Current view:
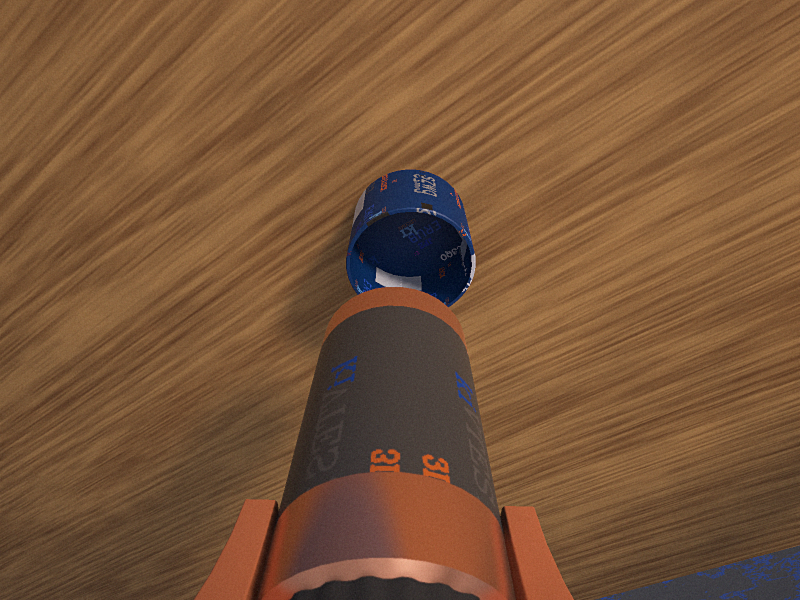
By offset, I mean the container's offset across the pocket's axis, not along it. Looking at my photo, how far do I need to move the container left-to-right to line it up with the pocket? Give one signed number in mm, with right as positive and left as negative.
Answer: +5.6 mm

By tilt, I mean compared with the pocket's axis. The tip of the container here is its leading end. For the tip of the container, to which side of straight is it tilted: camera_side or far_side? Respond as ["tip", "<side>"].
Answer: ["tip", "far_side"]

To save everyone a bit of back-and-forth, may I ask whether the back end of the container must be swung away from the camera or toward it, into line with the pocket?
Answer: Away

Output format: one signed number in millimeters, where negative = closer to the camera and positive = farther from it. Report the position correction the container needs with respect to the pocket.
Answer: -6.1

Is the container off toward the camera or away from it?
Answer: away
